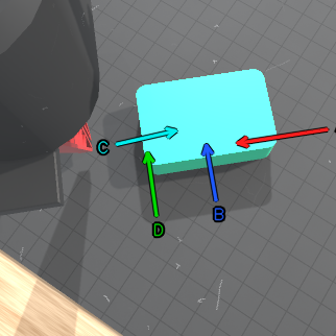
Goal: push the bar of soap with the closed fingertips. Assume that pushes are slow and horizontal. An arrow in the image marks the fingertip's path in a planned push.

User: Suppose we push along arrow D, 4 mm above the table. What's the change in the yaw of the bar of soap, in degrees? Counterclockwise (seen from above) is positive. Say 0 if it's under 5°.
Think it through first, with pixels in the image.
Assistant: The push goes from [156, 215] to [147, 153].
In the image, it goes mostly up.
The center of mass is at [205, 122]. Projected to the push's height, it's at [204, 126].
The push's line passes left of the center of mass.
Pushing up, left of the center of mass, turns it clockwise.
Answer: -21
